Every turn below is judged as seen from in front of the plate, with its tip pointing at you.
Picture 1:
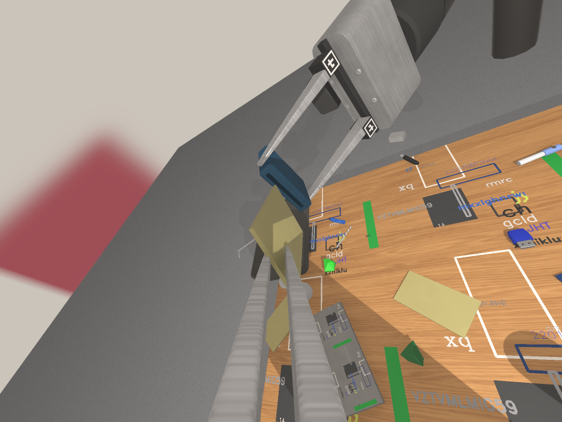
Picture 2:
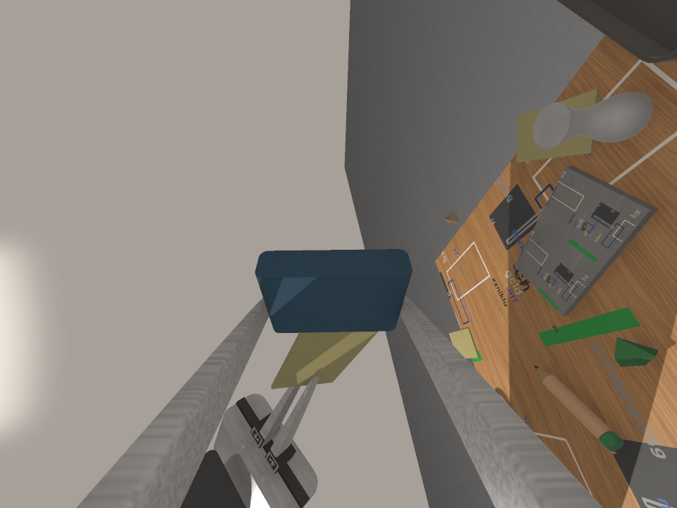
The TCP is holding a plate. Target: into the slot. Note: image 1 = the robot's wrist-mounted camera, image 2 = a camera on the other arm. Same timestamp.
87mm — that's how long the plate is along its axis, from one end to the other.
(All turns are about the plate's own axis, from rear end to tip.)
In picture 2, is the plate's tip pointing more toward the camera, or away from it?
Toward
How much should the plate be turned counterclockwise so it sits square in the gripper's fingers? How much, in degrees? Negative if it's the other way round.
30
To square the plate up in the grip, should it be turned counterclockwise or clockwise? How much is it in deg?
Counterclockwise, 30 degrees
